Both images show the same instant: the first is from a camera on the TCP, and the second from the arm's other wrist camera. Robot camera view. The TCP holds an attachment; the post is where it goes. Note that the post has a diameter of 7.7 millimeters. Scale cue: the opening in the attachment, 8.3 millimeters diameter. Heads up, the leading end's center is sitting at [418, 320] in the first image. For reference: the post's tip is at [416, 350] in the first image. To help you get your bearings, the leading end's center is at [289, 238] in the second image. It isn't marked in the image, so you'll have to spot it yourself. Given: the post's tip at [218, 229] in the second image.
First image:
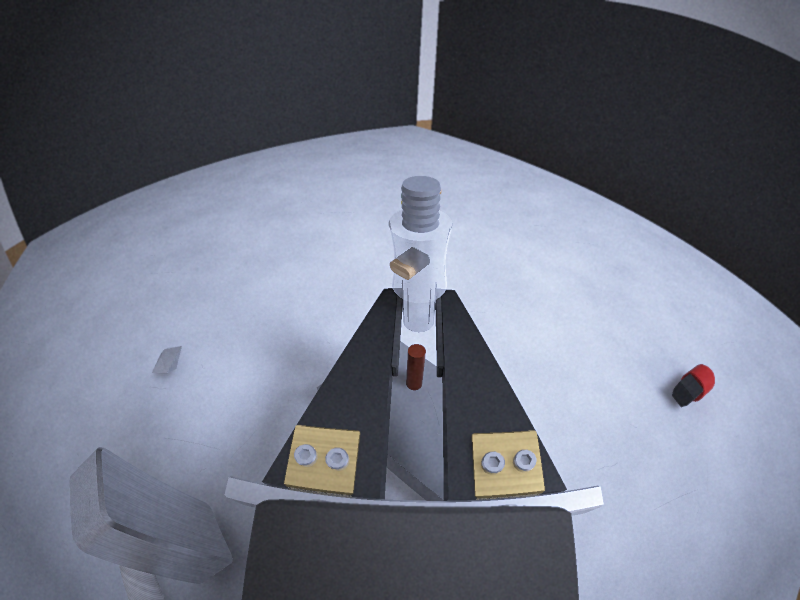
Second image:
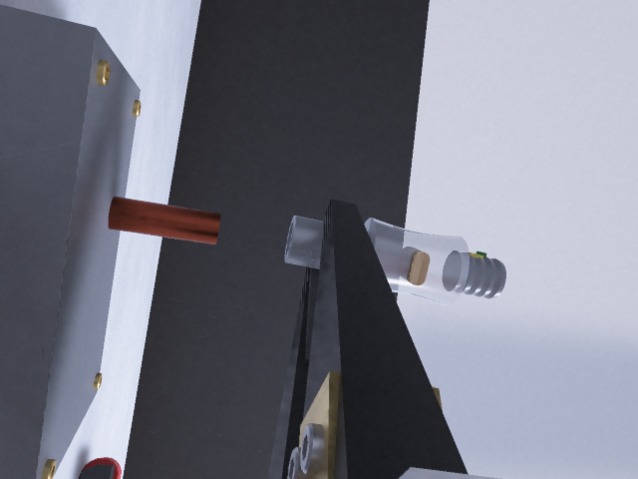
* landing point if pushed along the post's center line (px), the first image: [416, 350]
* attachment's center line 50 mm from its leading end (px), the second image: [472, 274]
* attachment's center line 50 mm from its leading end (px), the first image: [420, 204]
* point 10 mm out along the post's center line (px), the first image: [418, 334]
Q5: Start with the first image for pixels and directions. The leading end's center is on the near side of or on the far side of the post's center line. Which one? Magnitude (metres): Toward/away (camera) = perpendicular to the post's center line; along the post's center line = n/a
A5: far side, 0.0001 m
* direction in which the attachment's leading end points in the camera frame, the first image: [0.00, 0.70, 0.71]
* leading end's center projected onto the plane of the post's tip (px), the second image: [218, 227]
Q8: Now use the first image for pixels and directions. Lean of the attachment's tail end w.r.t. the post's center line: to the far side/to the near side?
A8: near side
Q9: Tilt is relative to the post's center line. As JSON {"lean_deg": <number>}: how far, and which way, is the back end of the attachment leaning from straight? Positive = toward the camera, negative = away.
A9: {"lean_deg": 6}
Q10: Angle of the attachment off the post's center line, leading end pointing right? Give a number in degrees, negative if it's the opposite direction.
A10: 2
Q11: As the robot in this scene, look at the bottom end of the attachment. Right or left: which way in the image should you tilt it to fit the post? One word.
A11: left
